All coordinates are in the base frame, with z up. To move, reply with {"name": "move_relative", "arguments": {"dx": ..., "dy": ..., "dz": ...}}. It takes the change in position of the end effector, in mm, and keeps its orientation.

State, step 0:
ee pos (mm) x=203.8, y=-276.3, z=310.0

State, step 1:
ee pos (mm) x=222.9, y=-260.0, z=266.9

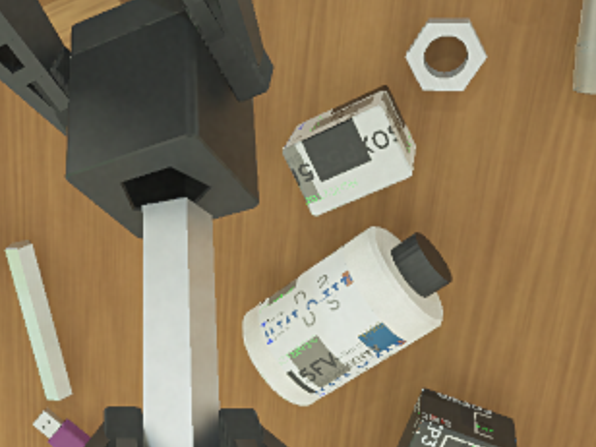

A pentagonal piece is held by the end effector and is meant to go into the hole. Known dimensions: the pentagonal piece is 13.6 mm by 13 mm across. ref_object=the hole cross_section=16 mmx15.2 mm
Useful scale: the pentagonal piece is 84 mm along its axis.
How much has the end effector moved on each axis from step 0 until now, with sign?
x=19.1, y=16.3, z=-43.1
